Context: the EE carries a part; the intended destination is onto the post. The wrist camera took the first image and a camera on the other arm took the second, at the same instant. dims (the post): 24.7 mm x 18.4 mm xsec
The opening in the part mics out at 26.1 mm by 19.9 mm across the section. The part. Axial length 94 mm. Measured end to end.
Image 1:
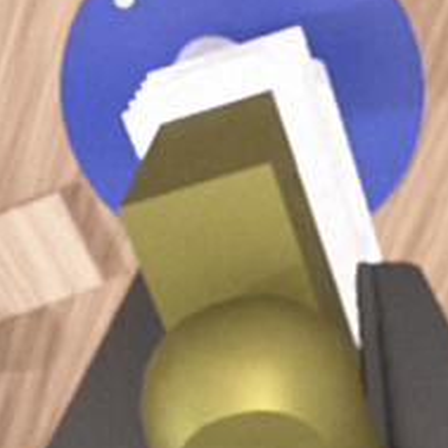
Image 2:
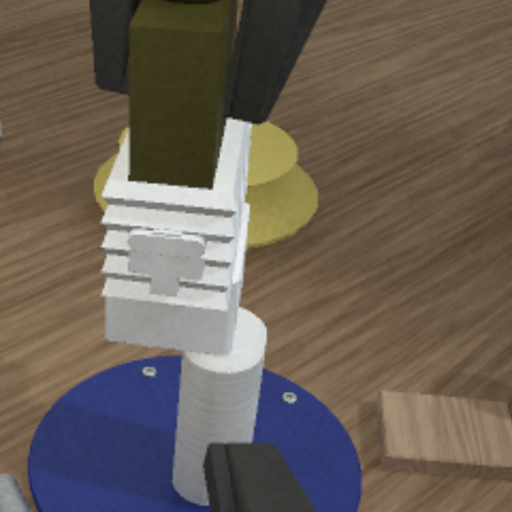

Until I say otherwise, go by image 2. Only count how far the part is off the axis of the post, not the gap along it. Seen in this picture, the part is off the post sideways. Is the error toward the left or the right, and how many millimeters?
Toward the left, 11.7 mm
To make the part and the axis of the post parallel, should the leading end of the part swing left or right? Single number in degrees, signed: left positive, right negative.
0
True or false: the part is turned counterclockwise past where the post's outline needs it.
True
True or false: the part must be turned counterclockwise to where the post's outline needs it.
False
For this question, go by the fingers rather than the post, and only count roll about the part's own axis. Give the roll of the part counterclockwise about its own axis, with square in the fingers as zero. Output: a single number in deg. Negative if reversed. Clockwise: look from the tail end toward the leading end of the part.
+18
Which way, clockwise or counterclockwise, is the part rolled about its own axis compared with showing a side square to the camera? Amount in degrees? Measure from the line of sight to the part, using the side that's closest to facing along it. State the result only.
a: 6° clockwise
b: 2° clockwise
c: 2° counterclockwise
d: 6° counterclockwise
a
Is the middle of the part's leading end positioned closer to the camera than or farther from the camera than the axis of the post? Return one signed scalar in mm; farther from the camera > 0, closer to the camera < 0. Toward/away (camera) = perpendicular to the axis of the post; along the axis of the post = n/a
+8.9
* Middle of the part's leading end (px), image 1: [275, 165]
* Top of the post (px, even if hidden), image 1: [200, 145]
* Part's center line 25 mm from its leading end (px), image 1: [274, 215]
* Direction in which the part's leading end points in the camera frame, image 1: [0.00, -0.33, 0.94]
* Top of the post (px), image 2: [226, 331]
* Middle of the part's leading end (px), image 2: [177, 304]
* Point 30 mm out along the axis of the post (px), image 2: [236, 216]
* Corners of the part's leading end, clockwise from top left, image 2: [130, 257], [244, 270], [230, 357], [103, 341]
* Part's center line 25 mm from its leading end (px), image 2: [182, 211]
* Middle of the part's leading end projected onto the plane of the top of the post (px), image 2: [177, 304]
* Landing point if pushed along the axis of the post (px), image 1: [275, 164]
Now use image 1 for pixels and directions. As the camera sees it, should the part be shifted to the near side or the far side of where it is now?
the near side
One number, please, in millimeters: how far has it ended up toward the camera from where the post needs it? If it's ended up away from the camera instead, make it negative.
-1.7 mm
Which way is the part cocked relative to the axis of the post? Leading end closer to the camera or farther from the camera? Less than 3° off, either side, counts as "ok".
ok
